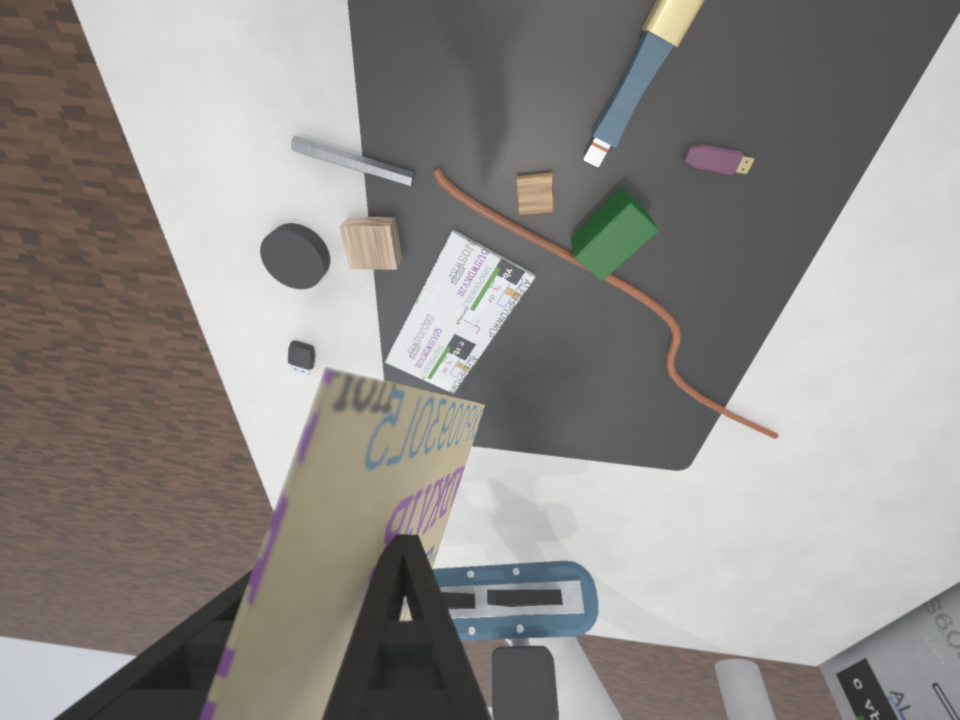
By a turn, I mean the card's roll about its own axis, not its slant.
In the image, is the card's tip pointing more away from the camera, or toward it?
away

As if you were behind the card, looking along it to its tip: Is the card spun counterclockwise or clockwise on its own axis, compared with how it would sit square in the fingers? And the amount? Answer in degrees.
clockwise, 18 degrees

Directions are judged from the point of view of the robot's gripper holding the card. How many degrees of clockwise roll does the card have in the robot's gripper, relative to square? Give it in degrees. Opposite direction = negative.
18

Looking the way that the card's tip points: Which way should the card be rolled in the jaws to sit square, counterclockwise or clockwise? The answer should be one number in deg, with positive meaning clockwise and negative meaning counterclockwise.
-18

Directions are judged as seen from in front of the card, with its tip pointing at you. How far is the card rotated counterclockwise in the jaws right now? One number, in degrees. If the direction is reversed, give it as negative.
18
